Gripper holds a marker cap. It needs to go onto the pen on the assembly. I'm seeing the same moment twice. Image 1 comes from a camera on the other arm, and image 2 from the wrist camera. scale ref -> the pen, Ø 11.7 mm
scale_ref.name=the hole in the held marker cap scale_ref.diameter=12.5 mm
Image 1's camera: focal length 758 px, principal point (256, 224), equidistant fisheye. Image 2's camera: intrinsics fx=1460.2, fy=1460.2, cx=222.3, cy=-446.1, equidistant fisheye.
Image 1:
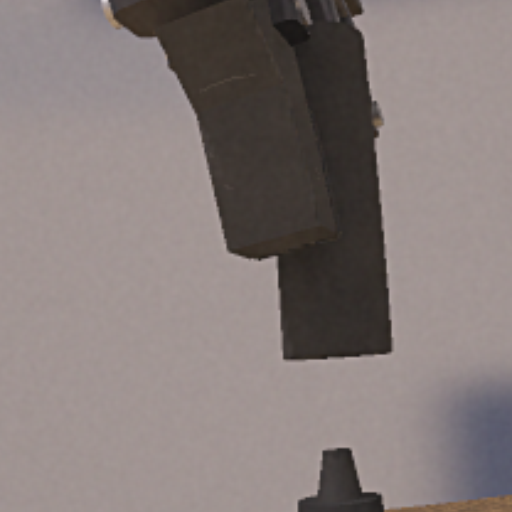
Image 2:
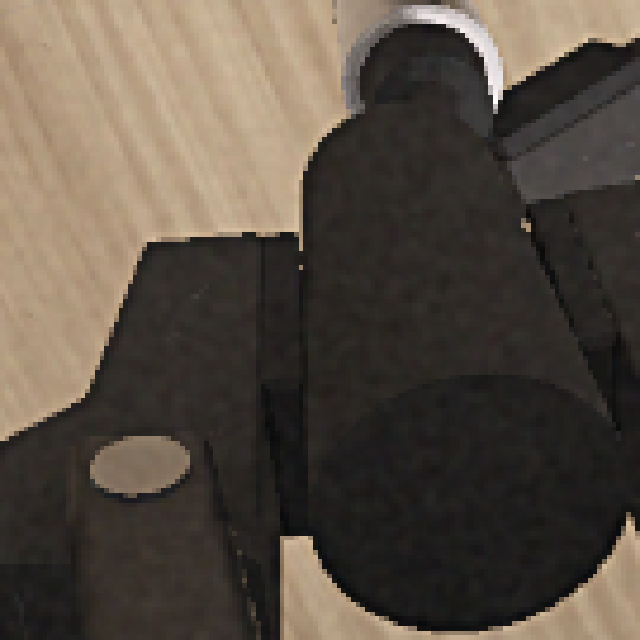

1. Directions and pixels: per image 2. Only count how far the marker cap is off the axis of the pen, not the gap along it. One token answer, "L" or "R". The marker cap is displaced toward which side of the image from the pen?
L
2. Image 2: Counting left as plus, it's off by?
3.8 mm
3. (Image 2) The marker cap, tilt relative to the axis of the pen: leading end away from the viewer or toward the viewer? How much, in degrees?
away, 0.8°
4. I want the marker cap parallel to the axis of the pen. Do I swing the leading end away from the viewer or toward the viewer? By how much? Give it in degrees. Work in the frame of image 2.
toward, 0.8°
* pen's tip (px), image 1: (336, 449)
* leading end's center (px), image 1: (338, 357)
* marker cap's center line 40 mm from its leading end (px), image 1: (316, 69)
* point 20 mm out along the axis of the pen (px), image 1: (325, 292)
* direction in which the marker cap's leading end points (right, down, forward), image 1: [0.06, 0.98, -0.20]
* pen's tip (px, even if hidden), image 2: (438, 136)
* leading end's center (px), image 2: (399, 193)
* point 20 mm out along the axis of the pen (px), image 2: (464, 228)
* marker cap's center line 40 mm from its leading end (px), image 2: (462, 465)
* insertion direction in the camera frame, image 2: [0.05, 0.08, 1.00]
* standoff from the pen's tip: 11.8 mm
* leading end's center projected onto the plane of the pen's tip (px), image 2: (390, 143)
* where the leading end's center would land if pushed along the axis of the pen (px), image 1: (344, 446)
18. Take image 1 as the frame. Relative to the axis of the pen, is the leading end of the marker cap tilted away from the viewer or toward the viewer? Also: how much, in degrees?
away, 1.0°
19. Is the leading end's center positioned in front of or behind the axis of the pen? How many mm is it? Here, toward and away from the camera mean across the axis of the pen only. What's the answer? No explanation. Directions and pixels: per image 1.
behind, 3.7 mm
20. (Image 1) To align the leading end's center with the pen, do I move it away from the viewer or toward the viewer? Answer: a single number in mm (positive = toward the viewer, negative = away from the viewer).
3.7
